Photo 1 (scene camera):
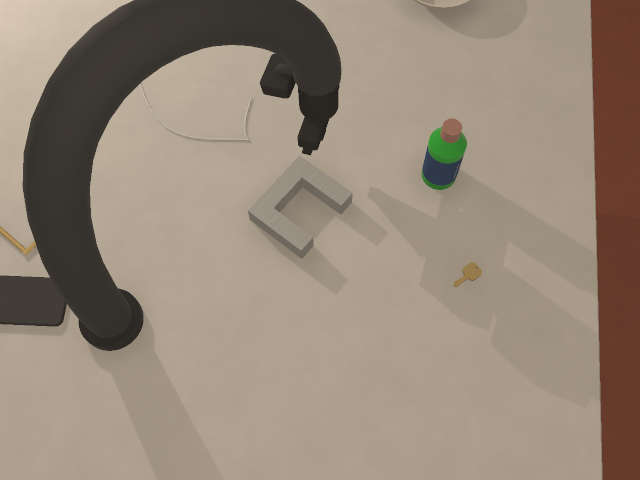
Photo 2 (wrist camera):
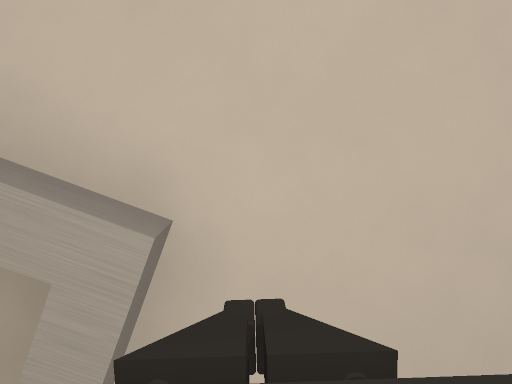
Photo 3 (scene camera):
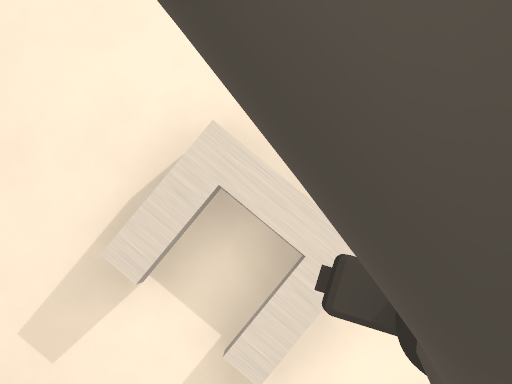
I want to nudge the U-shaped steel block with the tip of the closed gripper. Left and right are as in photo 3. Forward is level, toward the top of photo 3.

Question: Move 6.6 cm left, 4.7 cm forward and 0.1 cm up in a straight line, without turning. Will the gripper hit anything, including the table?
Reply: No
